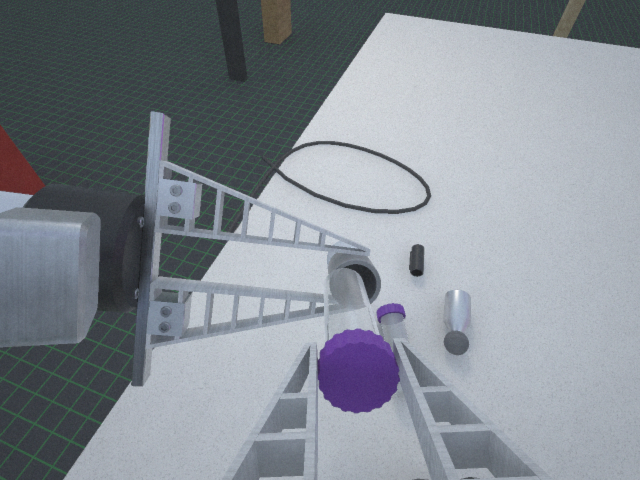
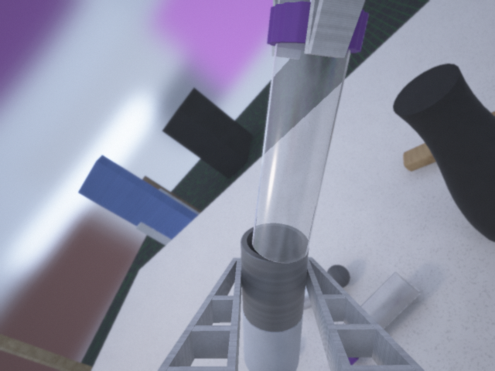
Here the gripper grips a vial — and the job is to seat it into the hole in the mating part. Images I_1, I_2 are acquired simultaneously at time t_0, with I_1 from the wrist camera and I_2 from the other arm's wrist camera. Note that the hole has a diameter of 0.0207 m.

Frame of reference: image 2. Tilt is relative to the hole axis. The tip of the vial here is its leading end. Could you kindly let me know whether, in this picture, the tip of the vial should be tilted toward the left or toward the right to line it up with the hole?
The tip should be tilted toward the right.
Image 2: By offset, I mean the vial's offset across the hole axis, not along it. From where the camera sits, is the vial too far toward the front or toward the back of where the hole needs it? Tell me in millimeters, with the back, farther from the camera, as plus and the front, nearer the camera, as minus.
-5.6 mm
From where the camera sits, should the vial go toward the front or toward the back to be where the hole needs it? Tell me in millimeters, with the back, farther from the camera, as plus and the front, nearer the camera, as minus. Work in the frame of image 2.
+5.6 mm
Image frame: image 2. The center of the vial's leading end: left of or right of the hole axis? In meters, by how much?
0.0018 m right
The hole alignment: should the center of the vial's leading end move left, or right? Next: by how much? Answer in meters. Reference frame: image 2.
0.0018 m left
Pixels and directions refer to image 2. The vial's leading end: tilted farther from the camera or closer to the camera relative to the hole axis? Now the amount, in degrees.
1° closer
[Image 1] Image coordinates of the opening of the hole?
(355, 284)
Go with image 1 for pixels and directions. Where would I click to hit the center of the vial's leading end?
(343, 286)
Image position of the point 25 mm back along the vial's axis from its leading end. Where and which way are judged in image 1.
(347, 309)
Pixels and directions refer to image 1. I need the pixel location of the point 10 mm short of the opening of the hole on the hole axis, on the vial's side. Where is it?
(357, 290)
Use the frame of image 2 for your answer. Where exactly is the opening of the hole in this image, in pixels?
(274, 240)
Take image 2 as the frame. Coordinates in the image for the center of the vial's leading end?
(279, 247)
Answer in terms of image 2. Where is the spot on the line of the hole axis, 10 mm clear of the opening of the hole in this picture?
(275, 216)
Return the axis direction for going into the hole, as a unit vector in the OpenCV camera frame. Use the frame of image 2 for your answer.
[0.01, 0.92, 0.40]
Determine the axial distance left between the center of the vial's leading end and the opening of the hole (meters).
0.0011
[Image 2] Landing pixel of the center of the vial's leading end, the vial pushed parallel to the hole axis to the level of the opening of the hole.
(279, 249)
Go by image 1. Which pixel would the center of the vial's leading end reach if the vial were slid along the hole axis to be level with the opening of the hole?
(343, 285)
